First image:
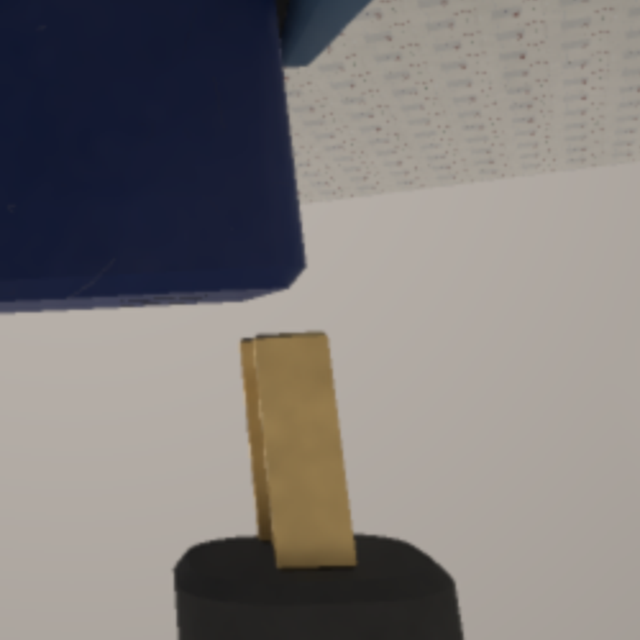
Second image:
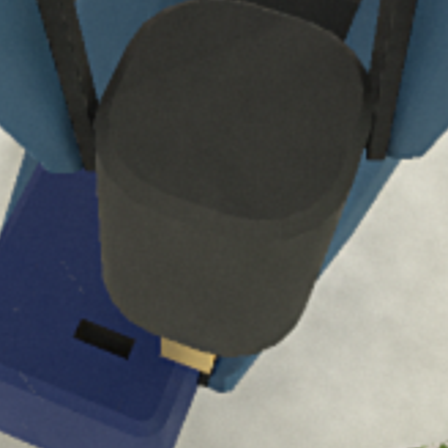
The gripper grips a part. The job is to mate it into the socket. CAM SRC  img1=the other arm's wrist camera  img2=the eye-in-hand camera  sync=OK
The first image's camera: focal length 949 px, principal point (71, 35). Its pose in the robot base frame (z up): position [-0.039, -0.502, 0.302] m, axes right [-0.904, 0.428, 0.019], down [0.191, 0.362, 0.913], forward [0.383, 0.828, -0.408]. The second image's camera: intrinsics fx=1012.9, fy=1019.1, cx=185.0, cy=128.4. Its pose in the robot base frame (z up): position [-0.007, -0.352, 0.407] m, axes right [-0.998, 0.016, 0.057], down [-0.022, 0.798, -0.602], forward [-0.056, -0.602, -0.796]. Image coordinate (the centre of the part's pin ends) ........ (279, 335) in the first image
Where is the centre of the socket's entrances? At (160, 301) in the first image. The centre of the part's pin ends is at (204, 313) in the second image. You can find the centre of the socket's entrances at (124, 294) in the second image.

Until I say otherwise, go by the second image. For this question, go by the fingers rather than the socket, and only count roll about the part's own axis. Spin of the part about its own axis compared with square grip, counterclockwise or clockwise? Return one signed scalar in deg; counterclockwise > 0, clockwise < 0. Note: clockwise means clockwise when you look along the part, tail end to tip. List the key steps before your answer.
Across its tip, its midline runs from (180, 305) to (227, 322)
Square in the fingers, that would run from (179, 313) to (229, 314)
So it's rolled about 21° clockwise
So: -21
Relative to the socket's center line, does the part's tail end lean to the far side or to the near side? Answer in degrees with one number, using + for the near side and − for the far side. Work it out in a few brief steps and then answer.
Tip at (204, 313)
30 mm back along its center line: (222, 200)
If it were straight, that would be at (219, 207)
The difference has a component of 6.7 px to the far side
At about 9.01 px/mm, that's 6.7 / 9.01 = 0.7 mm
Its tail end leans asin(0.7 / 30) = 1° that way, so its tip points to the near side
So: -1
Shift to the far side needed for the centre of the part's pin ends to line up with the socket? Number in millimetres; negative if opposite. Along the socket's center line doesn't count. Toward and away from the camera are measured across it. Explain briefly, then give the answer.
The second image: tip at (204, 313), socket at (124, 294)
The first image: tip at (279, 335), socket at (160, 301)
Let g be the gap along the axis, d the offset away from the second image's camera, and s the offset to the right in the second image
s ≈ 10.3 mm
In the second image it looks -2.9 mm out along the axis: 0.36 g + 0.93 d - 0.1 s = -2.9
In the first image it looks 3.6 mm out along the axis: 1.0 g - 0.03 d - 0.01 s = 3.6
Solving: g = 3.6 mm, d = -3.4 mm
So: 3.4
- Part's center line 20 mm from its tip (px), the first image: (306, 577)
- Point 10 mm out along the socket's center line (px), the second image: (122, 264)
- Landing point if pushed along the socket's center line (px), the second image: (202, 323)
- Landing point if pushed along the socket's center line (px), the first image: (275, 295)
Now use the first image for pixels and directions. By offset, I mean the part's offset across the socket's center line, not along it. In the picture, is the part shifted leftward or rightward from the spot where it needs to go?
It's shifted rightward.
